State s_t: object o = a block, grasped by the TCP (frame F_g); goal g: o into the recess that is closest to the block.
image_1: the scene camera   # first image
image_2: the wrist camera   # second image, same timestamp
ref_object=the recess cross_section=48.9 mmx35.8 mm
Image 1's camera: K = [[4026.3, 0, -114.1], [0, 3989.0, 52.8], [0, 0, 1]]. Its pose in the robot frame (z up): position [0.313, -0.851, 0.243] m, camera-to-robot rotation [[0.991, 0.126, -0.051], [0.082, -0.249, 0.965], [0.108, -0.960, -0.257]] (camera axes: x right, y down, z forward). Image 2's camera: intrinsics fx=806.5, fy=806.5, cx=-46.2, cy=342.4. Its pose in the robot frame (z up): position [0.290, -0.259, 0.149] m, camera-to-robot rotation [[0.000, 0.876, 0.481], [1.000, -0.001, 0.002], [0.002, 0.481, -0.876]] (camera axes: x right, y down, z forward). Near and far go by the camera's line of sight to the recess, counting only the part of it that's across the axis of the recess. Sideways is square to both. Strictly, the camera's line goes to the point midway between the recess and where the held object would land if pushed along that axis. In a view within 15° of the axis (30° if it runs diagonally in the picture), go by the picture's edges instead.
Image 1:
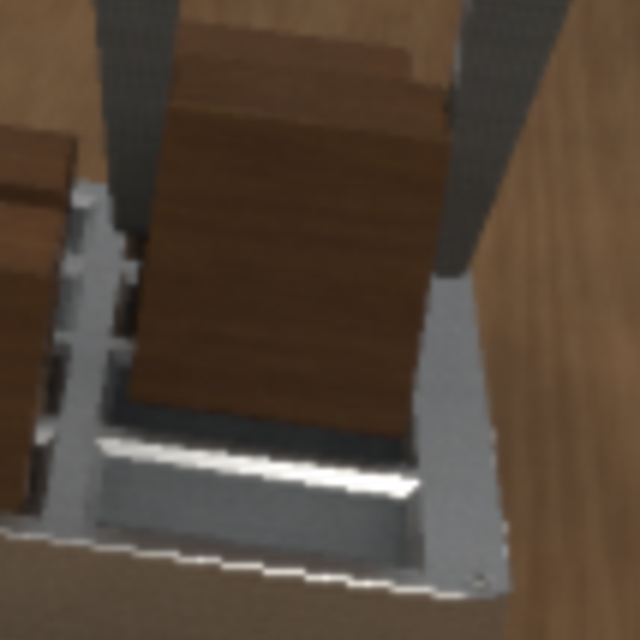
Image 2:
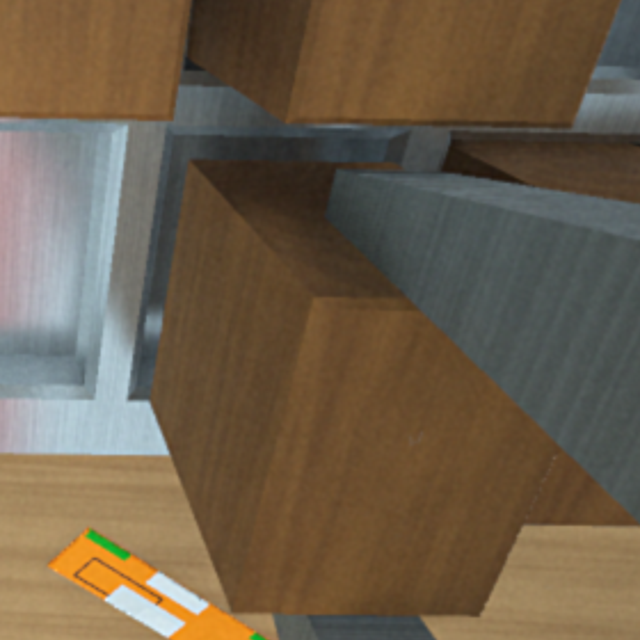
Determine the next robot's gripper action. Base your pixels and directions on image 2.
It's lined up and straight, so push it straight in.
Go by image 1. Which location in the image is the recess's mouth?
[258, 406]
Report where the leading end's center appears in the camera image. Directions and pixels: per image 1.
[267, 390]
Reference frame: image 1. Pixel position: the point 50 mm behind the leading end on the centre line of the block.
[307, 108]
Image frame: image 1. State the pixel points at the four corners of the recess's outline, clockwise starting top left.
[119, 353], [400, 391], [405, 462], [109, 421]
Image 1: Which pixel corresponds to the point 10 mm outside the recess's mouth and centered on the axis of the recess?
[266, 350]
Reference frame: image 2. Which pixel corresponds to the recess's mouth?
[256, 277]
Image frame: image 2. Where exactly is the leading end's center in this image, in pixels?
[260, 289]
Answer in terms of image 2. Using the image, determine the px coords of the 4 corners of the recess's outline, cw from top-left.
[177, 137], [395, 141], [323, 395], [138, 392]
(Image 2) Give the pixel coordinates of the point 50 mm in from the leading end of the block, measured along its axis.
[399, 465]
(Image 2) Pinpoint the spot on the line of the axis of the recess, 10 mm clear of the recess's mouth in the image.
[276, 301]
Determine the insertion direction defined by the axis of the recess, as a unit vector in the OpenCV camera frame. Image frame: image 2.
[0.00, -0.48, 0.88]
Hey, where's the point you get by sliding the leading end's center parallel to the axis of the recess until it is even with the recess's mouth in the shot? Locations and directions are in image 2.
[254, 282]
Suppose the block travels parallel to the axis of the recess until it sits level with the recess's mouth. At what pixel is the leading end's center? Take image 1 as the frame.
[264, 407]
